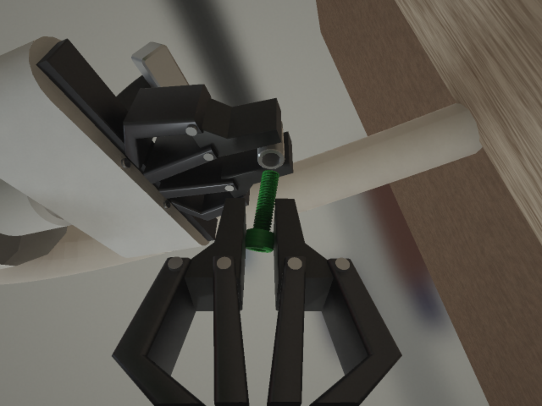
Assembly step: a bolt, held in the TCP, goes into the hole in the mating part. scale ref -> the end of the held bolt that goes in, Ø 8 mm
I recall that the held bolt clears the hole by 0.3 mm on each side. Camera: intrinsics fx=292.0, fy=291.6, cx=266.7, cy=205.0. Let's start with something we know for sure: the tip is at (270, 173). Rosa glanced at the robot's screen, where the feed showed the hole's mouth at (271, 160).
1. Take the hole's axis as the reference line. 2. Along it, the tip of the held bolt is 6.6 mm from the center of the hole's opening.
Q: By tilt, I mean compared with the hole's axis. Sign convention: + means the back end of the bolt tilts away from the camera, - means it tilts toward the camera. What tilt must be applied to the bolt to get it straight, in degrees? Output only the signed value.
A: -20
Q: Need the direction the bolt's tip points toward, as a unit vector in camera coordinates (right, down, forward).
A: [0.15, -0.94, 0.30]
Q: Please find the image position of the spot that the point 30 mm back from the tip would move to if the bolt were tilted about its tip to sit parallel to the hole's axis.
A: (271, 229)
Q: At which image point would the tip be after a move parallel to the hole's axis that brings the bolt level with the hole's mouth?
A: (270, 163)
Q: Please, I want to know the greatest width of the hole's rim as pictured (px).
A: 19 px
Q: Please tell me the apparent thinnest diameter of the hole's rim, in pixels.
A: 14 px
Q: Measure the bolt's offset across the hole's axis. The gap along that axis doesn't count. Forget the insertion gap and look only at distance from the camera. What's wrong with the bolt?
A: Too far from the camera.
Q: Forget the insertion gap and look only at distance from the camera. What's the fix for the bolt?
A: Move it toward the camera.
